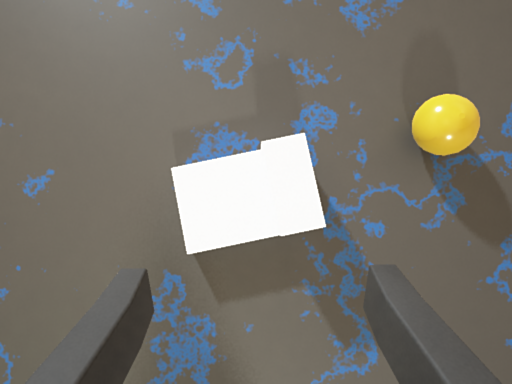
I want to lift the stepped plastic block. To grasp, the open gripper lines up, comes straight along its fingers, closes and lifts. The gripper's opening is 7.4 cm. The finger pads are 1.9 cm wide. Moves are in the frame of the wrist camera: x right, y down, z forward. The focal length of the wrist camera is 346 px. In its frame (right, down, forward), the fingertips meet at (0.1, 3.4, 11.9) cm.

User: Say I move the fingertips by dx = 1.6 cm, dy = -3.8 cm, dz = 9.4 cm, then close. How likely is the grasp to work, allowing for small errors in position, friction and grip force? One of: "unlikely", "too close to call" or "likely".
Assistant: likely

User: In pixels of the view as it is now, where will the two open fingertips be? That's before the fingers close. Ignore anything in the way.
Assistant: (223, 186) and (343, 184)

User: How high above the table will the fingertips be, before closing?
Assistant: 2.7 cm

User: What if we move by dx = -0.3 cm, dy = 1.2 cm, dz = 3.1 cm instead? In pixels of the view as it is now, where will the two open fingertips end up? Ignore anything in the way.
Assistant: (166, 299) and (336, 296)

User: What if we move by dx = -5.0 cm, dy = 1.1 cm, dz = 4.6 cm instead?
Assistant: (75, 285) and (230, 283)

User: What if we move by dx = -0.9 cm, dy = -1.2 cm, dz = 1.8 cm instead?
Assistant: (141, 248) and (328, 245)
